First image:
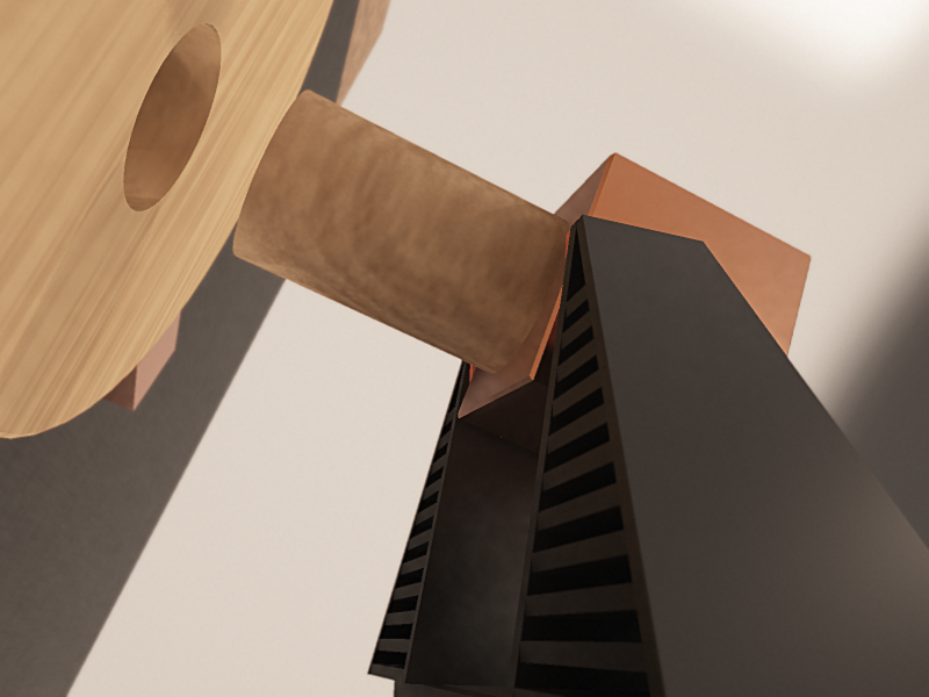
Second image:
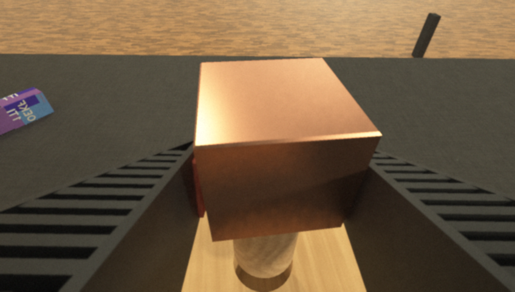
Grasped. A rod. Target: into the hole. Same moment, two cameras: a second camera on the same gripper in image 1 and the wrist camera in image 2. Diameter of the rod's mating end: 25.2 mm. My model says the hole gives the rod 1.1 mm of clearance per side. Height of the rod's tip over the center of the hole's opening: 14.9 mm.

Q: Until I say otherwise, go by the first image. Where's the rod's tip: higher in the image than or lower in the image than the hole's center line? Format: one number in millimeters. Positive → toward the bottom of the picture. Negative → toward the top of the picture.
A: +0.9
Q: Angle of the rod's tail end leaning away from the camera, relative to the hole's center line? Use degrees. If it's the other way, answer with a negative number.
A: 0
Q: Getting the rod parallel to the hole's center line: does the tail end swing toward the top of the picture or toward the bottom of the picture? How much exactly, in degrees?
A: 0°
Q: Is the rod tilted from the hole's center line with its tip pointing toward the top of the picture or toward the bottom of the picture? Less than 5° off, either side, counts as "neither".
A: neither
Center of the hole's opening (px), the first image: (175,120)
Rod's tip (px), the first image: (273,174)
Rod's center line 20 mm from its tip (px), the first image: (403,237)
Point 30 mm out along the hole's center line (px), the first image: (375,216)
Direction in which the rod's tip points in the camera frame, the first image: [-0.90, -0.42, -0.16]
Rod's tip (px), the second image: (263,246)
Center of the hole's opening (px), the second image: (262,259)
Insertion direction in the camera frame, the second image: [-0.01, 0.74, 0.67]
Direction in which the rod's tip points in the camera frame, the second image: [-0.02, 0.74, 0.67]
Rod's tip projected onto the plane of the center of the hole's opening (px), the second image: (263,262)
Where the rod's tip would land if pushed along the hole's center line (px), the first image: (172,126)
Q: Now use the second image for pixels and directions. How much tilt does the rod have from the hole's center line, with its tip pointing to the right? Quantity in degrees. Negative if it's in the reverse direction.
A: 0
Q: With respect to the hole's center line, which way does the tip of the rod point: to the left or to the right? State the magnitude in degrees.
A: 0°
